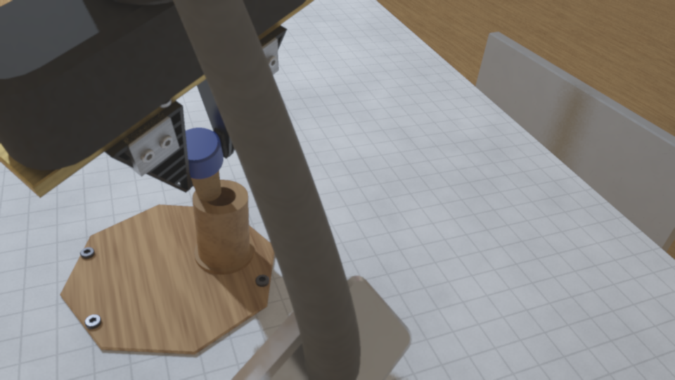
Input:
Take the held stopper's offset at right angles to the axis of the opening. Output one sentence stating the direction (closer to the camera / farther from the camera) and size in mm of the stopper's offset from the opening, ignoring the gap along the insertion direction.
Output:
The stopper is 2.2 mm farther from the camera.
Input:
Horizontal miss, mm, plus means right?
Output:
-5.2 mm
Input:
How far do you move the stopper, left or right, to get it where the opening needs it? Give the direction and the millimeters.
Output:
5.2 mm right
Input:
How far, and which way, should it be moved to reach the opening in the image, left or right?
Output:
5.2 mm right
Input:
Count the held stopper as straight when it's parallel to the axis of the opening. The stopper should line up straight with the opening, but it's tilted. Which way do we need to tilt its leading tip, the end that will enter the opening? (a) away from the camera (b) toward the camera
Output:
b
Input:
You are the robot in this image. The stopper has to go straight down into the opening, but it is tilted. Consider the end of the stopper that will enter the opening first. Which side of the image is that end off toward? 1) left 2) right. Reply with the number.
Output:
2
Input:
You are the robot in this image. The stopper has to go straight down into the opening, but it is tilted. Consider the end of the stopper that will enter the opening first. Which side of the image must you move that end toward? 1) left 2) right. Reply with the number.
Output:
1
